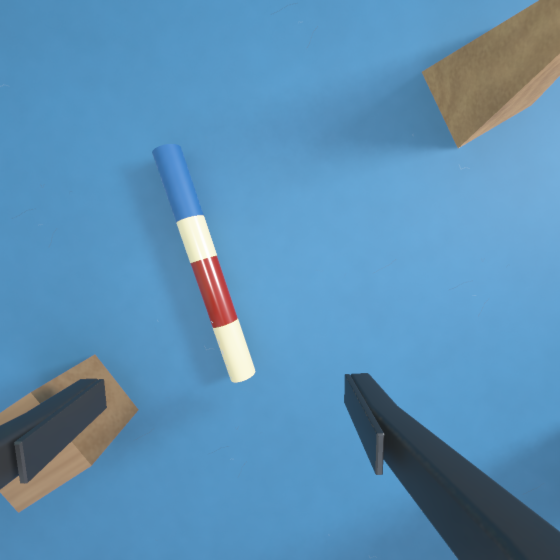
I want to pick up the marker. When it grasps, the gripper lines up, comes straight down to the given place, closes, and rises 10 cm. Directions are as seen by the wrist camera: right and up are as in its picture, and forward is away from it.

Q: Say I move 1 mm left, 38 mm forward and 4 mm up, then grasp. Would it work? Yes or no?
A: No

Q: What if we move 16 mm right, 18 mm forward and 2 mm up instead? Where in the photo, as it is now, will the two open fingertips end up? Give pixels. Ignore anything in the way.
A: [158, 374] and [365, 369]

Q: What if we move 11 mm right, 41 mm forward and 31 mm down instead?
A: [167, 415] and [346, 412]
